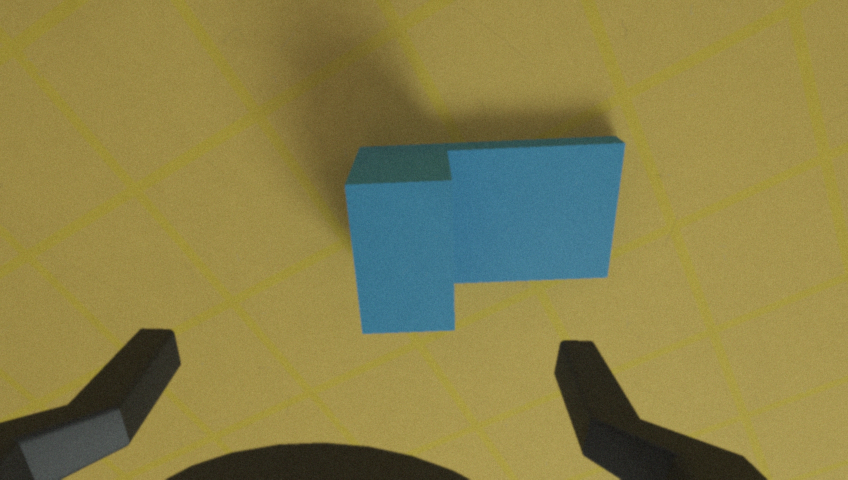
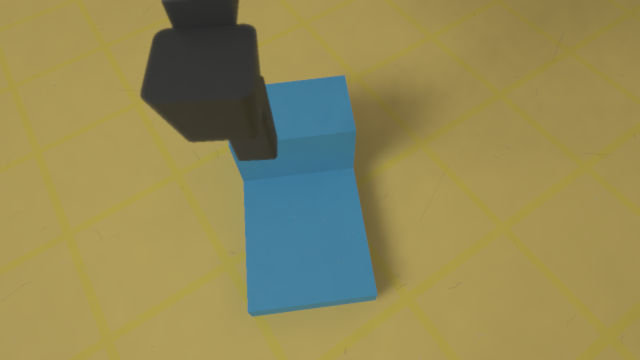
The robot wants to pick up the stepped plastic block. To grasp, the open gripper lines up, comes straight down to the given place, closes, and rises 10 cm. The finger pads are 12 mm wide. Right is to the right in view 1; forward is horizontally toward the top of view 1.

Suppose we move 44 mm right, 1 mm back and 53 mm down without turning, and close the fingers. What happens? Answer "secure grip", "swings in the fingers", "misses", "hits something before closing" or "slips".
hits something before closing
